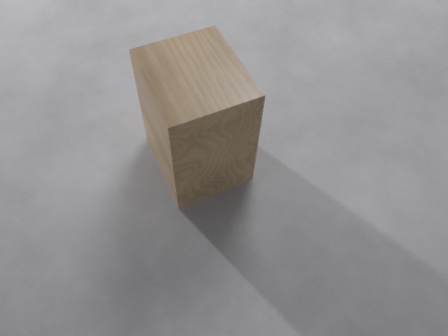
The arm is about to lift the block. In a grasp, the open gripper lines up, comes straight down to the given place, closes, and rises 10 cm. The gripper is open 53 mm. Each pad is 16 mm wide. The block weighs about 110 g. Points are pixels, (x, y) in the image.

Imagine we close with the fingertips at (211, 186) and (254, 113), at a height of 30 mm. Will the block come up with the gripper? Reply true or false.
false
